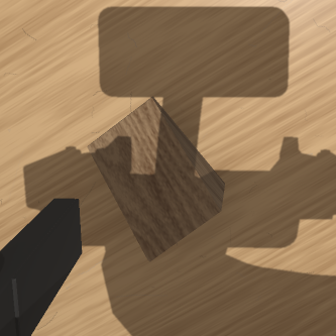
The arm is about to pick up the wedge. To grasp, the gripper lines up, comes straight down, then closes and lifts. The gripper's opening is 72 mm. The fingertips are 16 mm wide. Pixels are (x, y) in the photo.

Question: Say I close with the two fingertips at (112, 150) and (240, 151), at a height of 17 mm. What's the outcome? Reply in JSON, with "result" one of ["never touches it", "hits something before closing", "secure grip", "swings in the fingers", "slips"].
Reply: {"result": "slips"}
